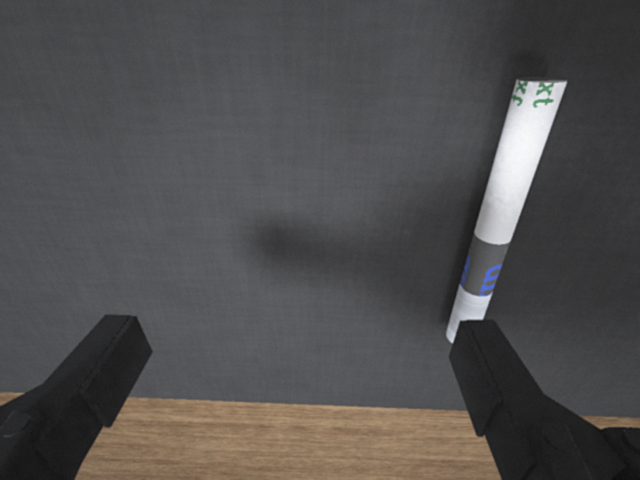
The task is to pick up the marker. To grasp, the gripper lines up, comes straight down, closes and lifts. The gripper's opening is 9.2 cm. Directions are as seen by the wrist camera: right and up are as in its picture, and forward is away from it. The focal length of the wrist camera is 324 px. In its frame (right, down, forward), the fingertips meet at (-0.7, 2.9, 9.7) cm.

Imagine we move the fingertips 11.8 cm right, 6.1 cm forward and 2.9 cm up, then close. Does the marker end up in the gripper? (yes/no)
yes

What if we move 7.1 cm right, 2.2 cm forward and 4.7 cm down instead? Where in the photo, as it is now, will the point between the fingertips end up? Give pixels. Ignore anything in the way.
(494, 446)
